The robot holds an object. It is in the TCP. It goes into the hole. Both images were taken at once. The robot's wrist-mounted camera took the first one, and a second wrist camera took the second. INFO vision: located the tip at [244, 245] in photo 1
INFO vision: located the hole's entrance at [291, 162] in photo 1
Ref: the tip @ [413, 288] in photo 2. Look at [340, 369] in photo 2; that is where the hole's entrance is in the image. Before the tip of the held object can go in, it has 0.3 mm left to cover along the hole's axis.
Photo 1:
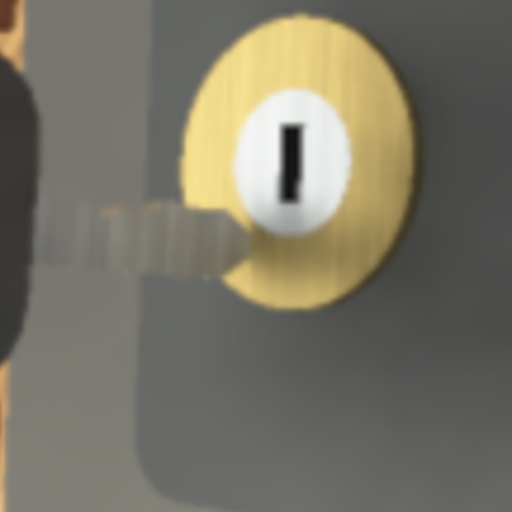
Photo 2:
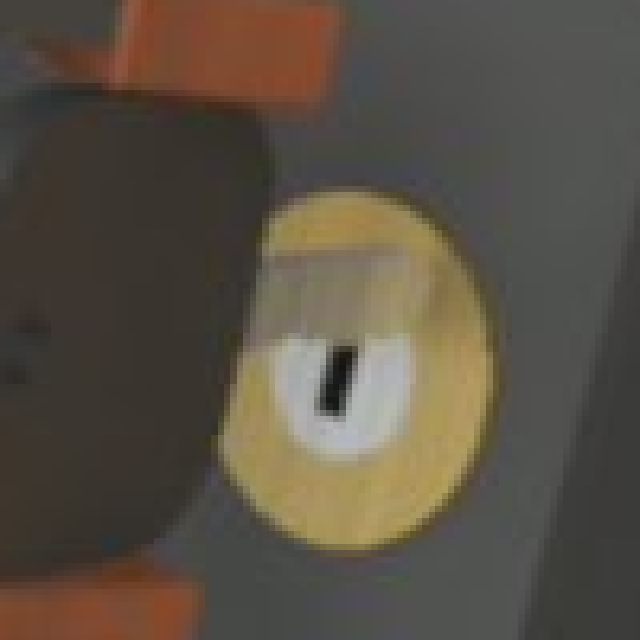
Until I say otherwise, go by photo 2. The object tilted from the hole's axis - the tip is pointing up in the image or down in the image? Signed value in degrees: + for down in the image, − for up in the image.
-5

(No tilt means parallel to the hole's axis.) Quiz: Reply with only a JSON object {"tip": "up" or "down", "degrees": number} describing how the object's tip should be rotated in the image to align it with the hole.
{"tip": "down", "degrees": 5}
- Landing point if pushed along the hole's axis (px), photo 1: [246, 245]
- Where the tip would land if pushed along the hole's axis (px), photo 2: [416, 288]
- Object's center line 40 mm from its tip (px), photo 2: [52, 336]
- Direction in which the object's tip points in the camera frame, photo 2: [0.61, -0.07, 0.79]
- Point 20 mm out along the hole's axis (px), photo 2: [143, 370]

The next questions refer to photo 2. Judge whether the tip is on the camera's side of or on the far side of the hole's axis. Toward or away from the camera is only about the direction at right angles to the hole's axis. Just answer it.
Camera's side

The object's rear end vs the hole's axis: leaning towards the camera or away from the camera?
Towards

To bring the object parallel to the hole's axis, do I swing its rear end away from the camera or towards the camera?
Away
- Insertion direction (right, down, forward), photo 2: [0.70, 0.01, 0.71]
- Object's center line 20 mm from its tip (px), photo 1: [49, 226]

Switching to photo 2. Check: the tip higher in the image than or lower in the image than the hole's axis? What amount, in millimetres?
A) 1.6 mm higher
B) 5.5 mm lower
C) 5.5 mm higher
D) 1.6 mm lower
C

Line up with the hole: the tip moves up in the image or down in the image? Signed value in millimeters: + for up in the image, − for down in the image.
-5.5
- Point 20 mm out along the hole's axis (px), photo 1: [118, 150]
